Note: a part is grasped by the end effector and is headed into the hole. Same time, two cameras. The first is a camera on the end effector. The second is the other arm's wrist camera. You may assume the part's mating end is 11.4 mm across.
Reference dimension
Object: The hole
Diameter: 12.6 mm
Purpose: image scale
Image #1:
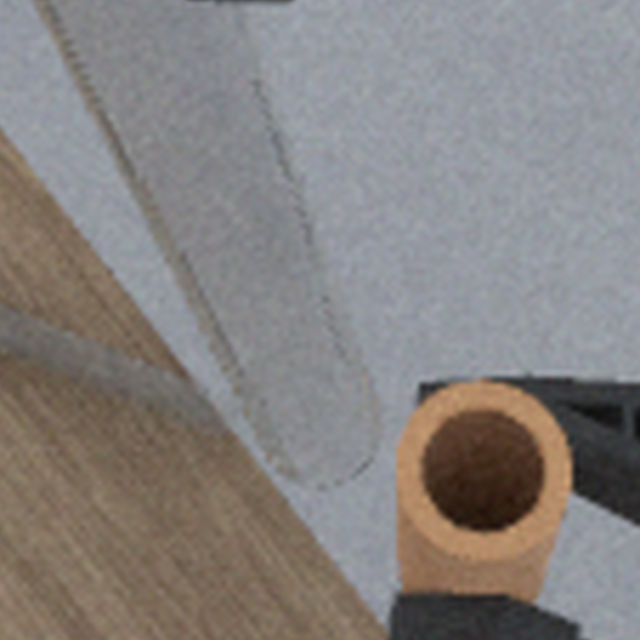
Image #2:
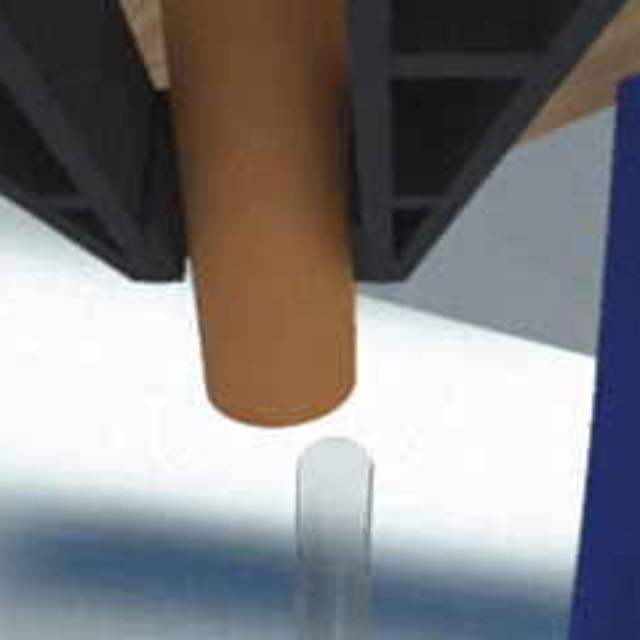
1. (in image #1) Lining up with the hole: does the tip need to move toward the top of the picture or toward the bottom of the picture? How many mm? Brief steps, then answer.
Tip at [322, 428], hole at [483, 468]
Gap along the axis ≈ 26.7 mm
Pushed straight in, it lands at [332, 493]
Its miss has a component of 22.8 px toward the bottom of the picture
Scale that way ≈ 9.96 px/mm
Offset = 22.8 / 9.96 = 2.3 mm
Answer: Up, 2.3 mm

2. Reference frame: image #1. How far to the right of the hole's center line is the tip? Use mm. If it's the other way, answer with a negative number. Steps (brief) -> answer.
Tip at [322, 428], hole at [483, 468]
Gap along the axis ≈ 26.7 mm
Pushed straight in, it lands at [332, 493]
Its miss has a component of 151.8 px to the left
Scale that way ≈ 9.74 px/mm
Offset = 151.8 / 9.74 = 15.6 mm
Answer: -15.6

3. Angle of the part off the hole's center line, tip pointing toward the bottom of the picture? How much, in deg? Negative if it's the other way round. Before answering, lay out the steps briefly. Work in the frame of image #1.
Tip at [322, 428]
50 mm back along its center line: [229, 209]
If it were straight, that would be at [295, 251]
The difference has a component of 44.6 px toward the top of the picture
At about 13.66 px/mm, that's 44.6 / 13.66 = 3.3 mm
Its tail end leans asin(3.3 / 50) = 4° that way, so its tip points toward the bottom of the picture
Answer: 4

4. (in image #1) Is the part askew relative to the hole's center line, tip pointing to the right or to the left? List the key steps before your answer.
Tip at [322, 428]
50 mm back along its center line: [229, 209]
If it were straight, that would be at [295, 251]
The difference has a component of 66.1 px to the left
At about 14.12 px/mm, that's 66.1 / 14.12 = 4.7 mm
Its tail end leans asin(4.7 / 50) = 5° that way, so its tip points to the right
Answer: Right

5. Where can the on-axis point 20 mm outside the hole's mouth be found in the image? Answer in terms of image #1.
[489, 419]

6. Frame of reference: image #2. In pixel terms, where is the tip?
[335, 463]

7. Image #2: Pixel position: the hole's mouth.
[281, 378]

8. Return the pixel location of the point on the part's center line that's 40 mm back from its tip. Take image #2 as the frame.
[332, 627]

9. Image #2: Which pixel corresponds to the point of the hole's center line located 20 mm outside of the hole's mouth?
[290, 504]

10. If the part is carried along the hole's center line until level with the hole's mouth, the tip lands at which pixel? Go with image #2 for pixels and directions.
[328, 308]
